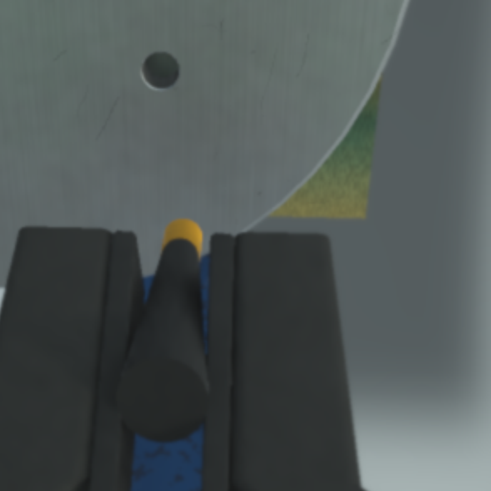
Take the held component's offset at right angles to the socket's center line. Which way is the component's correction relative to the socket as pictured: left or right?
Left

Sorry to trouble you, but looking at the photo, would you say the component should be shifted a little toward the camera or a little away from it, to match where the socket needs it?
toward

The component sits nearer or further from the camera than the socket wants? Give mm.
Further, 8.9 mm.

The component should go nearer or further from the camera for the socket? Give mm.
Nearer, 8.9 mm.
